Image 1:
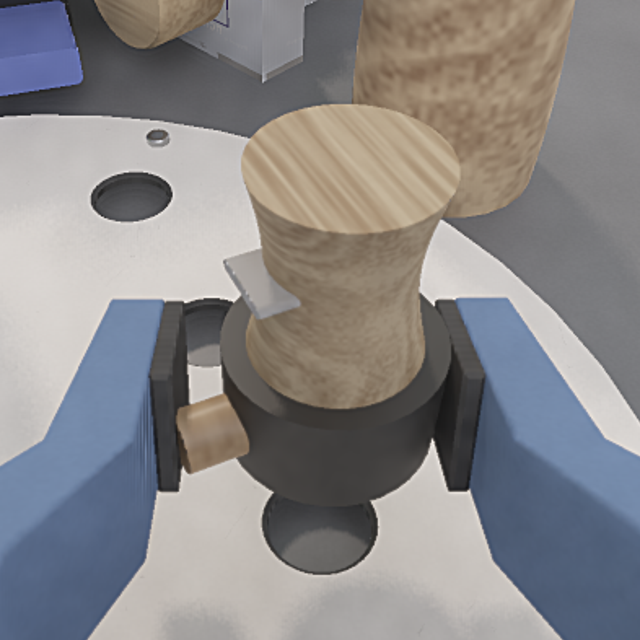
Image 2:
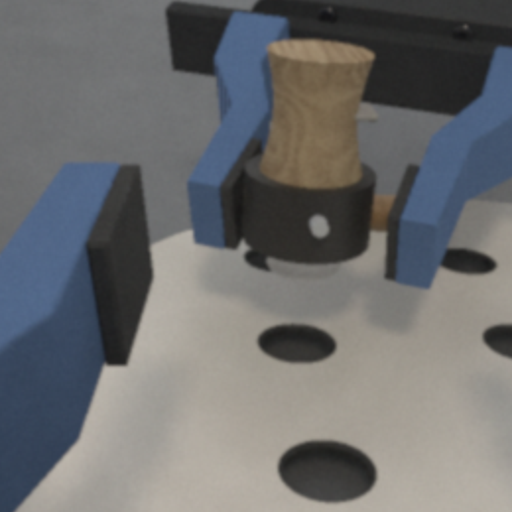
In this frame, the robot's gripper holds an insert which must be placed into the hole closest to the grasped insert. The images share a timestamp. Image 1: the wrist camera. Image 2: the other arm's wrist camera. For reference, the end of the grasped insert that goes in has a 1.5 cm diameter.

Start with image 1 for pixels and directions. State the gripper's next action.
It's lined up and straight, so slide it straight in.
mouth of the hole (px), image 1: [319, 522]
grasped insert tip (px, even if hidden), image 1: [325, 449]
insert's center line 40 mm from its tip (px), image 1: [346, 202]
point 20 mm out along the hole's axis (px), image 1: [326, 440]
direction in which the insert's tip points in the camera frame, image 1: [0.01, 0.67, 0.75]
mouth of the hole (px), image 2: [297, 342]
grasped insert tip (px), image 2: [303, 266]
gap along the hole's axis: 18.0 mm
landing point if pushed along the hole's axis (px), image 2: [297, 342]
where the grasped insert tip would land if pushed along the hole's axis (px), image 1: [319, 522]
